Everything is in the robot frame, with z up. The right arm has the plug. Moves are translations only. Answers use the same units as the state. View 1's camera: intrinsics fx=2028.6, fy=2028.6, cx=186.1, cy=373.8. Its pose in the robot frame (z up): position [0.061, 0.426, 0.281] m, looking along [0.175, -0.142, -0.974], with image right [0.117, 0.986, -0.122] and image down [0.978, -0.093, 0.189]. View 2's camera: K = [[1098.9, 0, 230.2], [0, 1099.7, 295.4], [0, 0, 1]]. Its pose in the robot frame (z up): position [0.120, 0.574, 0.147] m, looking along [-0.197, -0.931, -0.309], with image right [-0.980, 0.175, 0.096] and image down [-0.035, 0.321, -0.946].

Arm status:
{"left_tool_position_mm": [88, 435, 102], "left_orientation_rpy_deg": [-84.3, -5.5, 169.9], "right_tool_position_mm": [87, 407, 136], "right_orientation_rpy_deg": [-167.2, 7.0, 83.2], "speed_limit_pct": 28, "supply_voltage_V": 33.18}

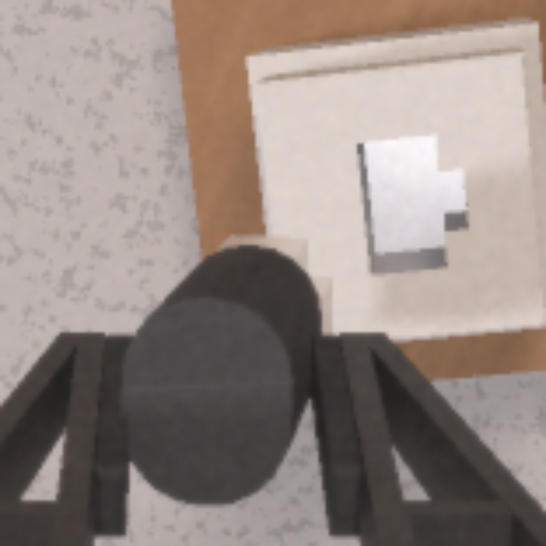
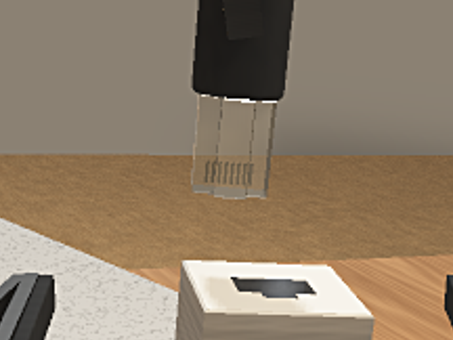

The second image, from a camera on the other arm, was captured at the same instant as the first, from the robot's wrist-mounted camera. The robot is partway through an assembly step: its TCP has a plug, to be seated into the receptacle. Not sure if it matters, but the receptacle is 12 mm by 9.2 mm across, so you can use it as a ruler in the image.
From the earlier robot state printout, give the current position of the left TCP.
[88, 435, 102]
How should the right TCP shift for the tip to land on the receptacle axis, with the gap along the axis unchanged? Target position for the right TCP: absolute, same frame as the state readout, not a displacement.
[81, 419, 136]
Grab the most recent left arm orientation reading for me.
[-84.3, -5.5, 169.9]
